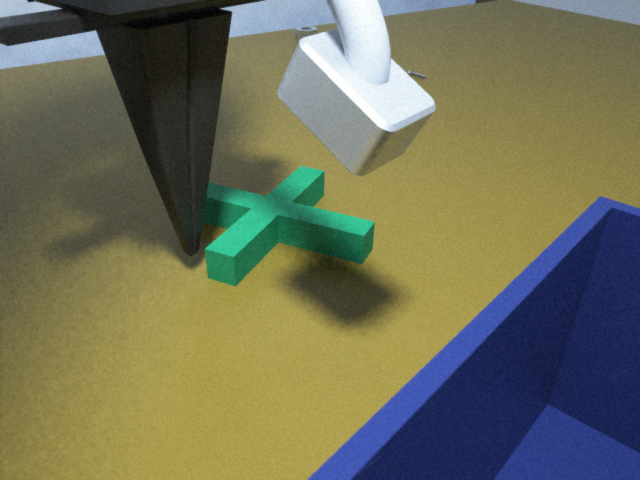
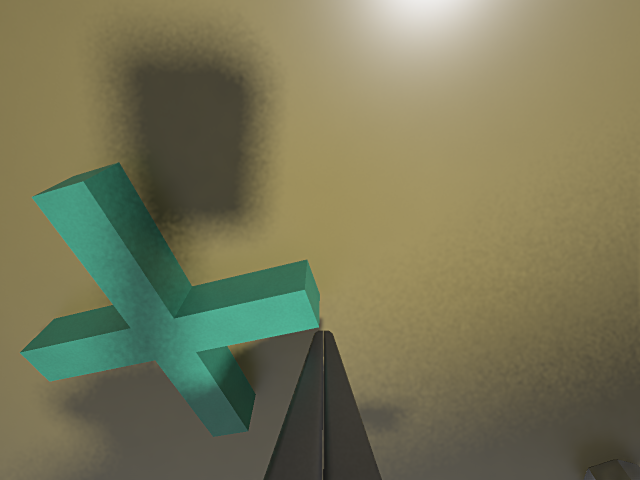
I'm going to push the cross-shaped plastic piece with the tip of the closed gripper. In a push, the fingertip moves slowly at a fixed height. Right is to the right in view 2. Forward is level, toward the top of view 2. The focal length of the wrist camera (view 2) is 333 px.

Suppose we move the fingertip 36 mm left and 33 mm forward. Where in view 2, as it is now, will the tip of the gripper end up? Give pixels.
(212, 258)

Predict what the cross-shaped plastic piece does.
It slides, and turns counterclockwise by about 35° (seen from above).
